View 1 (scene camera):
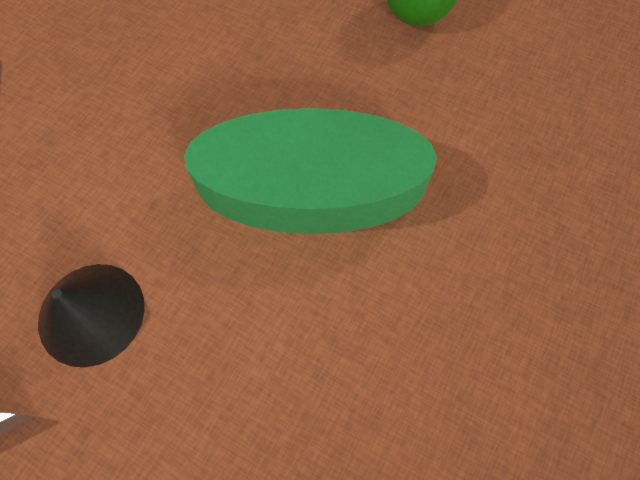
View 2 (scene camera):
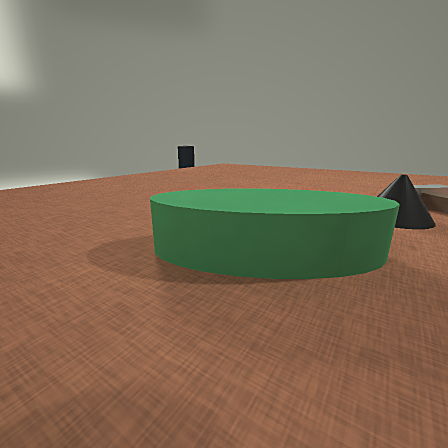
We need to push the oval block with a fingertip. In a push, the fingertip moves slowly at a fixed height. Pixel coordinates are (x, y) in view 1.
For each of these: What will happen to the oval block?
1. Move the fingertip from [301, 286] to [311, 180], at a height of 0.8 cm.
It slides along with almost no turn.
